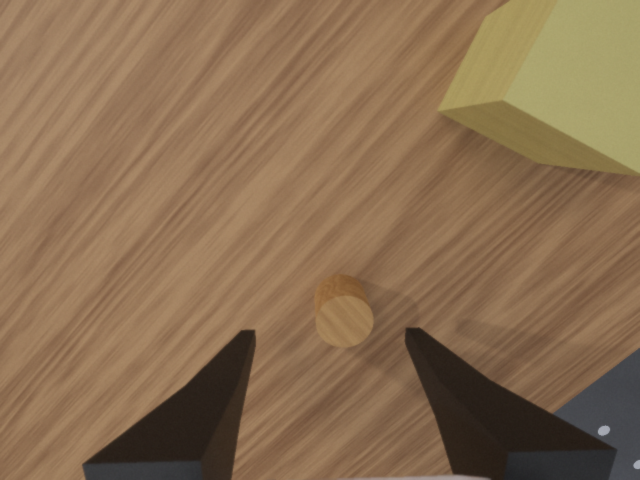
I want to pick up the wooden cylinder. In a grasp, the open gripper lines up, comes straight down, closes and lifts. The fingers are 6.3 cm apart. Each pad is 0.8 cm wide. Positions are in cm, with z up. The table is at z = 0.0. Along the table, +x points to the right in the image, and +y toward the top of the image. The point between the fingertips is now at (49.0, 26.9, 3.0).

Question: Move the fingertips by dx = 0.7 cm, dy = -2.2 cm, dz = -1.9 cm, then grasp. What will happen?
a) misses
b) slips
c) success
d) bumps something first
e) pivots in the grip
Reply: a

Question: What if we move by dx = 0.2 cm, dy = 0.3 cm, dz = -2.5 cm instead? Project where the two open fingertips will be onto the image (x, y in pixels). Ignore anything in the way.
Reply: (266, 302) and (396, 301)

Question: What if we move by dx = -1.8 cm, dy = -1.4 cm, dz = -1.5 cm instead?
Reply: (221, 346) and (356, 344)

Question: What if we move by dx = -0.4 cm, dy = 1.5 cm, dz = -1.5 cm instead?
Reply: (249, 289) and (389, 288)

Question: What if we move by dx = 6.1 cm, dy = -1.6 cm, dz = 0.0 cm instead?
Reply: (398, 365) and (539, 363)

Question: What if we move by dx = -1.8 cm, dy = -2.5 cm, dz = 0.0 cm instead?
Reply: (217, 387) and (361, 384)

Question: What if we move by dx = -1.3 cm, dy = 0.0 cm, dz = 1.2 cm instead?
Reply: (216, 354) and (380, 352)
